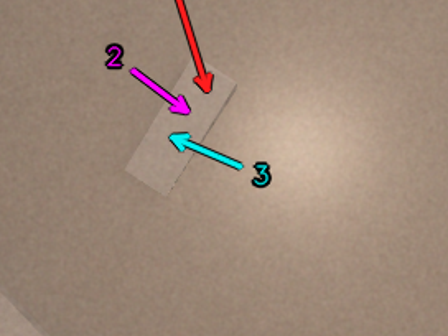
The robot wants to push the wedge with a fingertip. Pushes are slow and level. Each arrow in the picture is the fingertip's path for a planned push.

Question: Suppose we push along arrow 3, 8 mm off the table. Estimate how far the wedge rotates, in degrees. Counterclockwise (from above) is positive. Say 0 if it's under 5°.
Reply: -35
